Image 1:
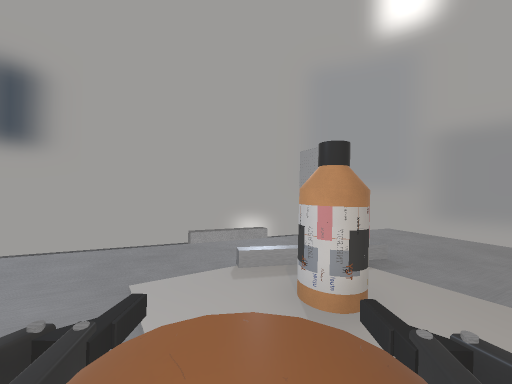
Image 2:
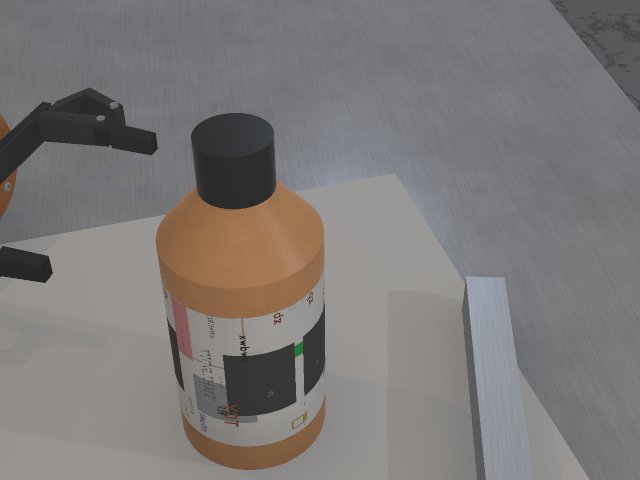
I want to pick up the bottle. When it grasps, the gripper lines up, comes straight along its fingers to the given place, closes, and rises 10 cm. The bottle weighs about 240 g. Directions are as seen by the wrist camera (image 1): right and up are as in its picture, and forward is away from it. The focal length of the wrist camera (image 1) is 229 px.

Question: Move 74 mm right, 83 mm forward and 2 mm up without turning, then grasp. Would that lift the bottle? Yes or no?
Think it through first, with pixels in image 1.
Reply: Open fingertips: [282, 253] and [402, 256]
Their height above the table: 44 mm
Way in: clear.
The fingers overlap it by 11 mm from their tips.
They meet a corner or a slope.
That's too steep for friction to hold.
Answer: No

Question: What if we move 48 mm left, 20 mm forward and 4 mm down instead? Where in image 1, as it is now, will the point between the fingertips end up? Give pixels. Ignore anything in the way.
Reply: [167, 296]

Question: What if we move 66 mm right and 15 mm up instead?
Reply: [394, 276]

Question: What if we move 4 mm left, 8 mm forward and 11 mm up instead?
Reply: [245, 276]

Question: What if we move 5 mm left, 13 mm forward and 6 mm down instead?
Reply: [243, 306]

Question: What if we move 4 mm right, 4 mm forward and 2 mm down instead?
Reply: [261, 307]

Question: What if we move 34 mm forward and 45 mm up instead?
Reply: [254, 206]

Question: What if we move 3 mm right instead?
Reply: [260, 307]
